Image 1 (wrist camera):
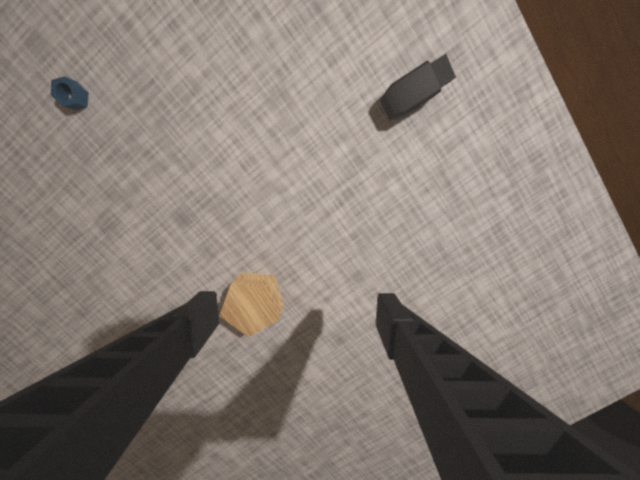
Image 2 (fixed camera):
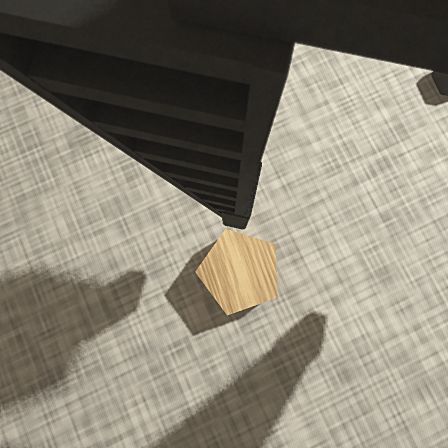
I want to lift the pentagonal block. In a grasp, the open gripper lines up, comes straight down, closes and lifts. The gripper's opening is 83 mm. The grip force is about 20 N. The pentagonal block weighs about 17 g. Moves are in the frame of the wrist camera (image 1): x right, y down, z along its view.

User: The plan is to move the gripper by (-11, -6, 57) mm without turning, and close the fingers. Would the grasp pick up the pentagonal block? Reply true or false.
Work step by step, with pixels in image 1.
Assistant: Open fingertips: (235, 278) and (344, 280)
Their height above the table: 8 mm
Way in: a finger hits the pentagonal block at (227, 298).
Answer: false

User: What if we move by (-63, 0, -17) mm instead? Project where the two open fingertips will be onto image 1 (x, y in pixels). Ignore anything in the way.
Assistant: (63, 319) and (246, 320)

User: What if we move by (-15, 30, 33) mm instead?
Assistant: (216, 339) and (341, 341)

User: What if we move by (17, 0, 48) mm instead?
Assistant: (269, 289) and (384, 290)

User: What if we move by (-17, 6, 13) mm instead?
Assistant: (199, 312) and (342, 314)

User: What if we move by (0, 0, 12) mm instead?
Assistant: (227, 302) and (371, 303)

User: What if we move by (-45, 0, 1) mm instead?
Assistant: (135, 307) and (291, 309)

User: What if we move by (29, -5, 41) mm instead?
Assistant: (284, 283) and (404, 285)
